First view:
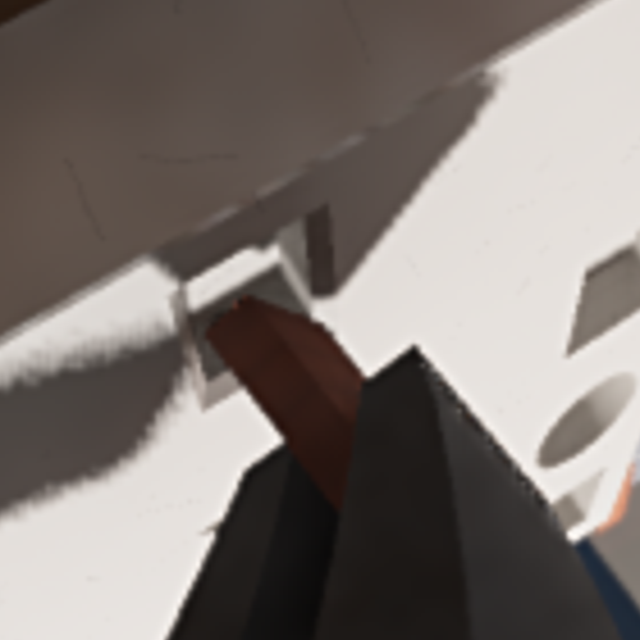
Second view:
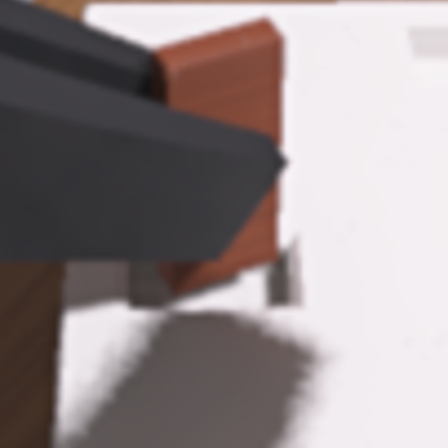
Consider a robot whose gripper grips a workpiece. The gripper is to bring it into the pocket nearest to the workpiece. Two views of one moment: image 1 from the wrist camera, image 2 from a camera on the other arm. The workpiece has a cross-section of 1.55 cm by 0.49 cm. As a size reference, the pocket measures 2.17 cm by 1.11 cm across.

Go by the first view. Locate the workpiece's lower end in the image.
[263, 326]

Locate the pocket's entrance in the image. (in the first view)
[260, 315]

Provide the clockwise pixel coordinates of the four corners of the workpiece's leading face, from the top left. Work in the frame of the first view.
[200, 332], [245, 291], [321, 319], [280, 357]

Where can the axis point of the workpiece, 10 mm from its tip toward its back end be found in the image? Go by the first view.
[335, 417]

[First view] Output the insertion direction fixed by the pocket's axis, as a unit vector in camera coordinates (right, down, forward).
[-0.54, -0.72, 0.44]

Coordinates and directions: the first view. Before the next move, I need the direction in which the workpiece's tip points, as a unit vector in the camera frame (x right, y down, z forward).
[-0.58, -0.69, 0.43]

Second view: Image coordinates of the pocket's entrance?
[208, 270]

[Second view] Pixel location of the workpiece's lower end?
[218, 268]

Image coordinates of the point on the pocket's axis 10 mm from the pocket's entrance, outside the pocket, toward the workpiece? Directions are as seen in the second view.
[208, 217]

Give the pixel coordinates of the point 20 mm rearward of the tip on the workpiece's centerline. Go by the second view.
[218, 153]

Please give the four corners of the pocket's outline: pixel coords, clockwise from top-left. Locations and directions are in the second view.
[128, 241], [287, 239], [292, 300], [126, 302]

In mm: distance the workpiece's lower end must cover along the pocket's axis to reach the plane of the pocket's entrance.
0.4 mm

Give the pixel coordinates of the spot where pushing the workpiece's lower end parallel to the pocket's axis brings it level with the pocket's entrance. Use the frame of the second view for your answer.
[218, 270]

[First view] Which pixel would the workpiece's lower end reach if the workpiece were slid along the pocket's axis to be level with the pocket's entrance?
[261, 322]

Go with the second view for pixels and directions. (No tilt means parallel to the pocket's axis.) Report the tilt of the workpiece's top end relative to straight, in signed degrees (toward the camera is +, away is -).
-3.1°

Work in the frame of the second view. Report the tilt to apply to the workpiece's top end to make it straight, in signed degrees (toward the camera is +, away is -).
+3.1°

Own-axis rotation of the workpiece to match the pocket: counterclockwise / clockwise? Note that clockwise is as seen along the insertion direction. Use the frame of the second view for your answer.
clockwise

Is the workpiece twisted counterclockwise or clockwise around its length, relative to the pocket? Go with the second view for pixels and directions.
counterclockwise
